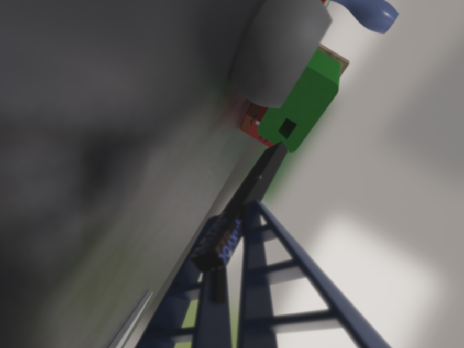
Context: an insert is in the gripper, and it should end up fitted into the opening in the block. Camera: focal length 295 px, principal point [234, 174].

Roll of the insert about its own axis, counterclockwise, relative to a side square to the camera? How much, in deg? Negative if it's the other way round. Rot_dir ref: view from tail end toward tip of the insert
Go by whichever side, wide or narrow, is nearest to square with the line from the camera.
-30

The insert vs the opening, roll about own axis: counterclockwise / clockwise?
Clockwise

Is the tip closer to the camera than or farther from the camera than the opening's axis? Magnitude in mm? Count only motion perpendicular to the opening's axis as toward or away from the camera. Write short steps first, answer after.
Tip at [276, 149], opening at [286, 128]
Gap along the axis ≈ 27.3 mm
Pushed straight in, it lands at [286, 127]
Its miss has a component of 0.8 px closer to the camera
Scale that way ≈ 1.63 px/mm
Offset = 0.8 / 1.63 = 0.5 mm
=> Closer, 0.5 mm

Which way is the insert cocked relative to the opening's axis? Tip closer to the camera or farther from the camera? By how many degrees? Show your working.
If it were straight, the insert would be seen about 30° from end-on
It's seen about 27° from end-on
Its tail end leans 30 - 27 = 3° closer to the camera, so its tip points farther from the camera
=> Farther, 3°

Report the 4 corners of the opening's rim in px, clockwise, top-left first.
[286, 117], [297, 124], [286, 139], [276, 133]

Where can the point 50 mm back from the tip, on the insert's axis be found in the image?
[243, 204]

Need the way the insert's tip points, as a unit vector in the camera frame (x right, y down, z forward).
[0.36, -0.46, 0.82]
